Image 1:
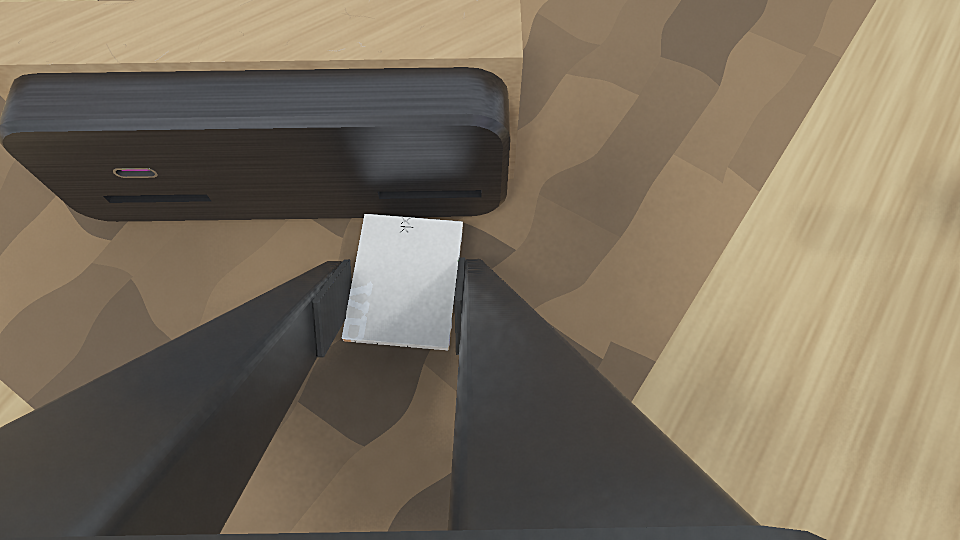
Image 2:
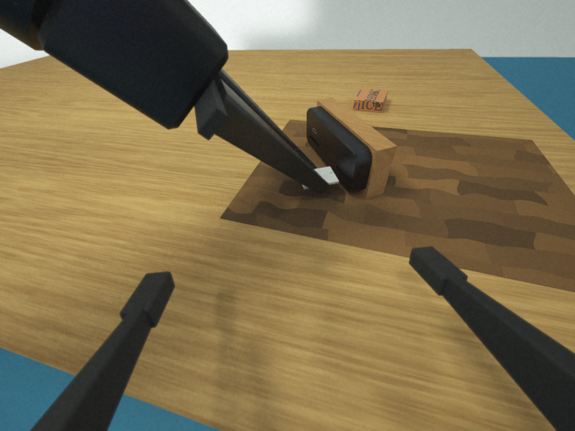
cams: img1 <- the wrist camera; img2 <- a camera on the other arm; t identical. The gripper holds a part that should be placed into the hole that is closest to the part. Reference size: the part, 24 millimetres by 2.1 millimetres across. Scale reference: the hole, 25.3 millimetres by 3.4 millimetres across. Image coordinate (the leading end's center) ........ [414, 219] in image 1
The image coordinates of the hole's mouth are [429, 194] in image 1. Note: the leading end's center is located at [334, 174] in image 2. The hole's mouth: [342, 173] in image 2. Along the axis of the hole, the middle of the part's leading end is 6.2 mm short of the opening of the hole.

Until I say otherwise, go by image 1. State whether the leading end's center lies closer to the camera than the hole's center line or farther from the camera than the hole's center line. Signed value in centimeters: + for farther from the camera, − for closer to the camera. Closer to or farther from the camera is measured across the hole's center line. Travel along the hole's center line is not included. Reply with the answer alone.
+0.16

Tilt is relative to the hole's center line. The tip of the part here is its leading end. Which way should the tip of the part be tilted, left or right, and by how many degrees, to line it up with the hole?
Left, 6 degrees

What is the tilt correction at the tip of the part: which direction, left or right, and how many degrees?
Left, 6°
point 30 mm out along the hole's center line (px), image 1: [427, 308]
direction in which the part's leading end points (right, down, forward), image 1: [0.09, -0.91, 0.40]
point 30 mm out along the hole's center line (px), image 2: [311, 181]
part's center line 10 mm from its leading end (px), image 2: [323, 176]
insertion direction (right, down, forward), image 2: [0.95, -0.25, 0.18]
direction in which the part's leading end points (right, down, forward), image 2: [0.98, -0.19, 0.10]
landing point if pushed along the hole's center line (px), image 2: [340, 172]
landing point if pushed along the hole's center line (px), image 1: [414, 197]
